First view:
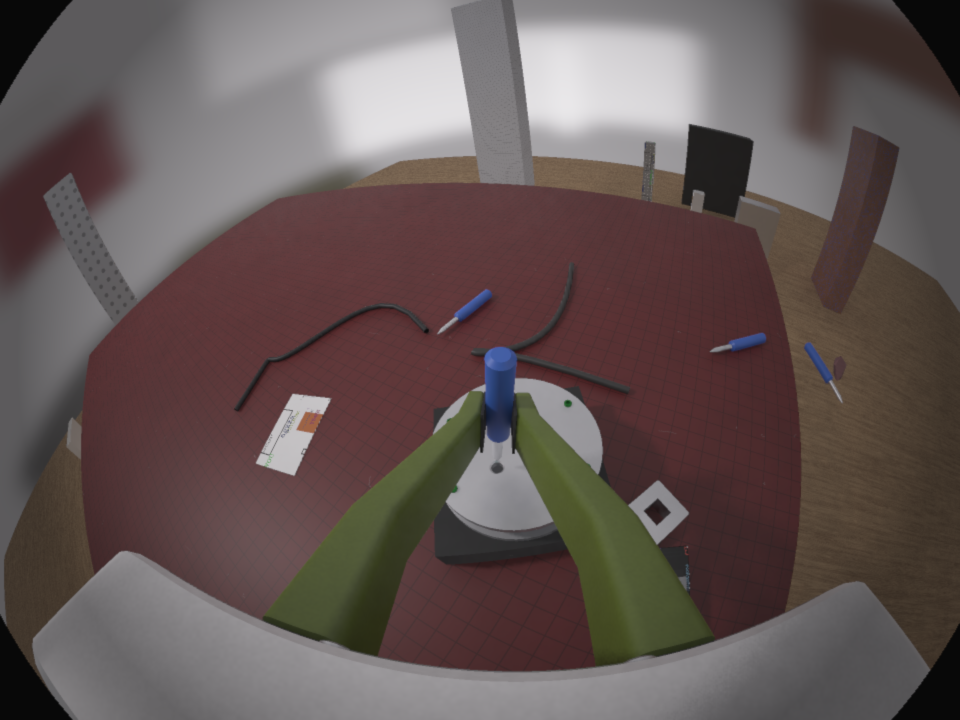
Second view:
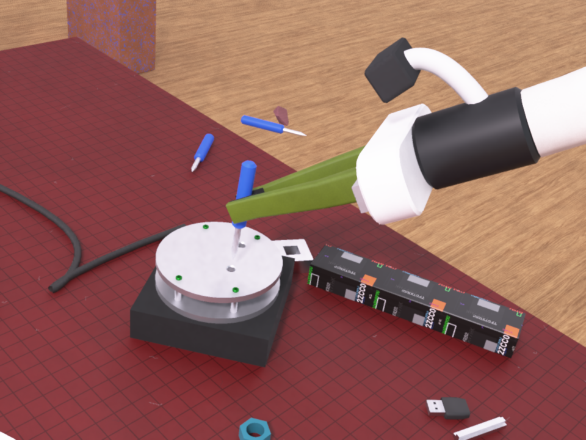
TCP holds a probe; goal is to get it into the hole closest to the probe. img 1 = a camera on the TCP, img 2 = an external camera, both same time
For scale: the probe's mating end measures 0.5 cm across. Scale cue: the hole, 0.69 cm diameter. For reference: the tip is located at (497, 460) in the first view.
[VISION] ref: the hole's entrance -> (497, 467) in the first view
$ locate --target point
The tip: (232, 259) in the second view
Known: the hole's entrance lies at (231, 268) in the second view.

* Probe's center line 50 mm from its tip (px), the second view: (242, 202)
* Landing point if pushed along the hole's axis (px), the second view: (232, 268)
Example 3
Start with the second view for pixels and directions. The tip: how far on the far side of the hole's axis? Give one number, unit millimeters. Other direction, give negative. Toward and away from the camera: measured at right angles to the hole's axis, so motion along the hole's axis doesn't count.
0.8
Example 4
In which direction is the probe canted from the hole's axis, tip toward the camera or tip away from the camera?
Toward
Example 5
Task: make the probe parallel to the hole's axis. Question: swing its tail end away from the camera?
No
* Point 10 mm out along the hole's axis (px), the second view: (232, 258)
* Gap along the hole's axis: 8.7 mm
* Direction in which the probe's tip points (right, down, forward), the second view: [-0.18, 0.87, 0.45]
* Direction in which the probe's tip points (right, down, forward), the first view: [0.02, 0.67, 0.75]
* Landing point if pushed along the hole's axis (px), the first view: (498, 467)
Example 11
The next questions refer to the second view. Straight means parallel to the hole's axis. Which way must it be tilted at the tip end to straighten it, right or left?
right
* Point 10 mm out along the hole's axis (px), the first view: (495, 459)
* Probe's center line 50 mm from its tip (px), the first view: (499, 409)
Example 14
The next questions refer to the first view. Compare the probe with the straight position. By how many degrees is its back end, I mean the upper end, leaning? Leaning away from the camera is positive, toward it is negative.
-3°
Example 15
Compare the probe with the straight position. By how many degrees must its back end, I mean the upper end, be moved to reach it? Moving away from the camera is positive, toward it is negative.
+3°
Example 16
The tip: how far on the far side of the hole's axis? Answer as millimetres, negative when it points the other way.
-0.6
